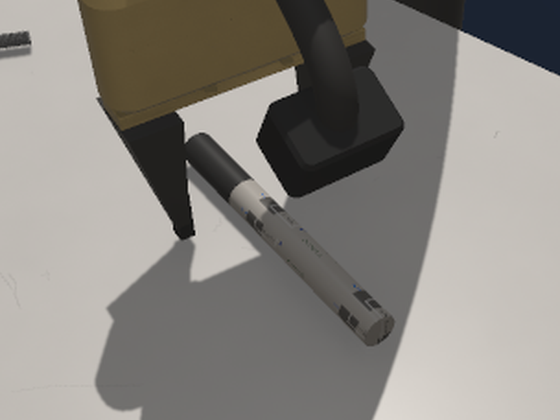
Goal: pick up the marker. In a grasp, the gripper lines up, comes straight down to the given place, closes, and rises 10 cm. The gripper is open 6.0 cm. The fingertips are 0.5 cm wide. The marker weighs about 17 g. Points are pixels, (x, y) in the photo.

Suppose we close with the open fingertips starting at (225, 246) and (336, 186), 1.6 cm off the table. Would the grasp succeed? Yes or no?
No
